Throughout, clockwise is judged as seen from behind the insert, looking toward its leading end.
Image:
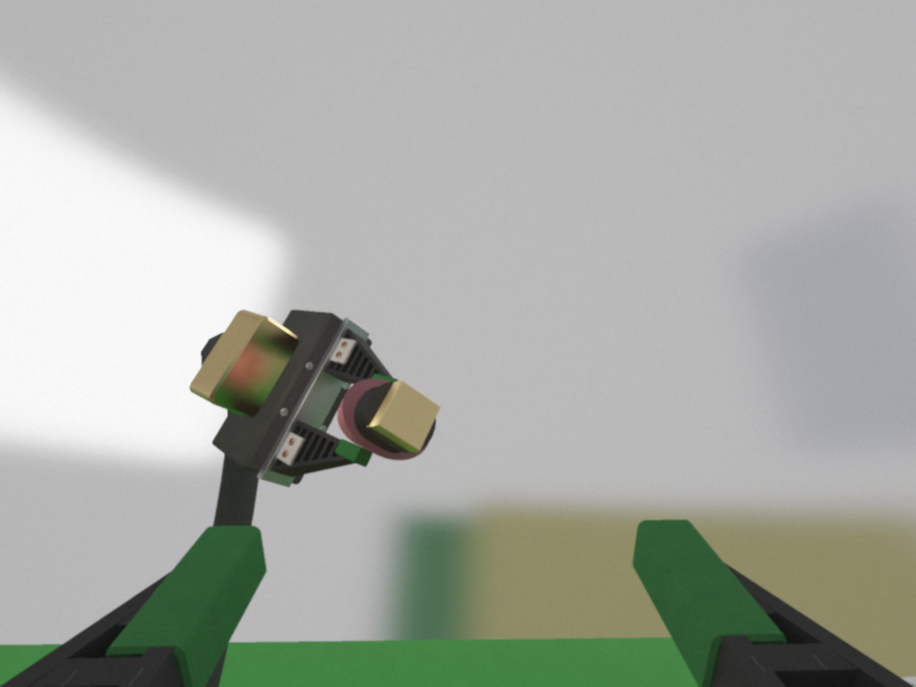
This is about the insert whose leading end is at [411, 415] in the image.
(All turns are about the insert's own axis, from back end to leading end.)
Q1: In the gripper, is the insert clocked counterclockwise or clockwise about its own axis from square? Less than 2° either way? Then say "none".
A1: Counterclockwise
